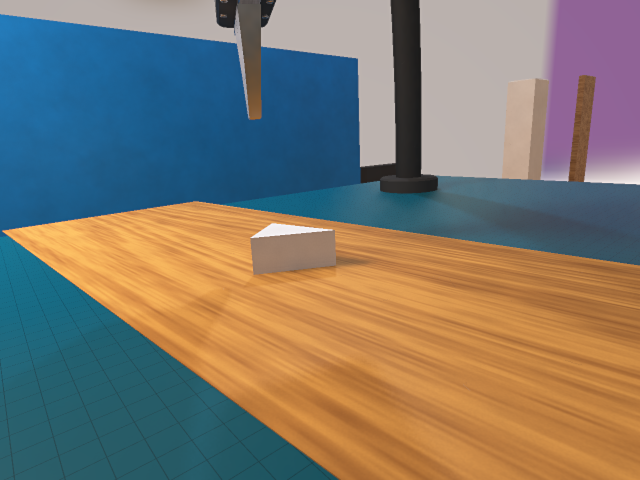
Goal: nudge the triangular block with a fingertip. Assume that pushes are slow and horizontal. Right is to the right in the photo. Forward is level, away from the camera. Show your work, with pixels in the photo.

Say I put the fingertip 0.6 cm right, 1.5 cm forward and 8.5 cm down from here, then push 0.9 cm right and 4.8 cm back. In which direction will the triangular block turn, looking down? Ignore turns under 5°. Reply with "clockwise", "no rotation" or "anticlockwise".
Center of mass: [286, 247]
Path: [273, 224] to [278, 237]
Looking along the push, its line passes 0.4 cm right of the center of mass.
The fingertip meets that side 38° from head-on, so it slides along it, and the force ends up right of the center of mass.
That turns it counterclockwise.
Answer: anticlockwise
